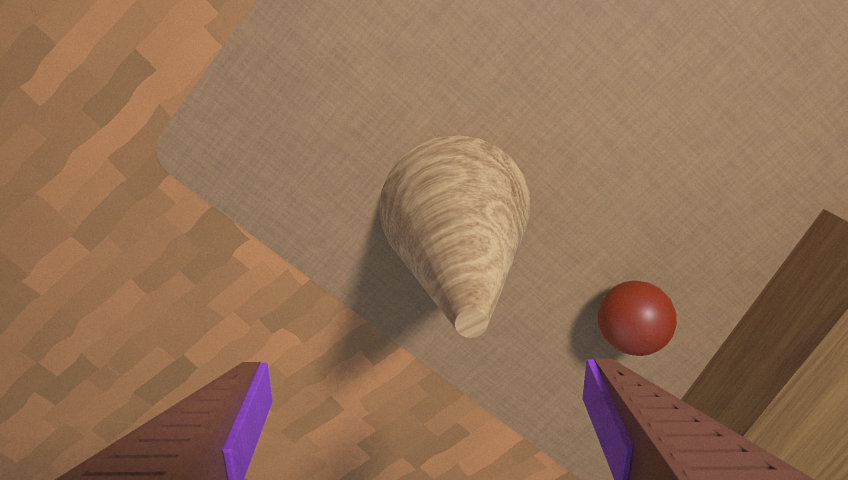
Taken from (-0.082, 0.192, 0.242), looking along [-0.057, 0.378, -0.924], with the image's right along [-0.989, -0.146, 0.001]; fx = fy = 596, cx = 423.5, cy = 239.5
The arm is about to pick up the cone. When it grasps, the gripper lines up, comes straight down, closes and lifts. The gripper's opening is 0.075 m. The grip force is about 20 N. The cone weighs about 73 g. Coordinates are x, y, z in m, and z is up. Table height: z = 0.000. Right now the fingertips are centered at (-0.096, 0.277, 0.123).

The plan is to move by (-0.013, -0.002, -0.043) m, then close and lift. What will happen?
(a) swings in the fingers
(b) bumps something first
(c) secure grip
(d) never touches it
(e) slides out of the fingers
c

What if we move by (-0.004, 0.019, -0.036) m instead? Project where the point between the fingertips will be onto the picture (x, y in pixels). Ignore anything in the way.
(428, 362)

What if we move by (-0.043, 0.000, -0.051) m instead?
(558, 302)
